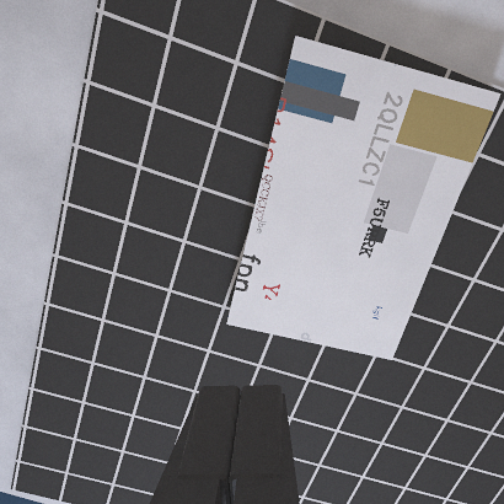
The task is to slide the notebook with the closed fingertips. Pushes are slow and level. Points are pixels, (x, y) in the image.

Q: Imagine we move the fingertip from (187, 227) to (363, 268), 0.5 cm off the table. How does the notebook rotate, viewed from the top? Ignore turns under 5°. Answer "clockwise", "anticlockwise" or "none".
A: anticlockwise

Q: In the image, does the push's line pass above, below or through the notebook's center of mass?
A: Below it

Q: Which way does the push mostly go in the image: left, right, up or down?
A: right
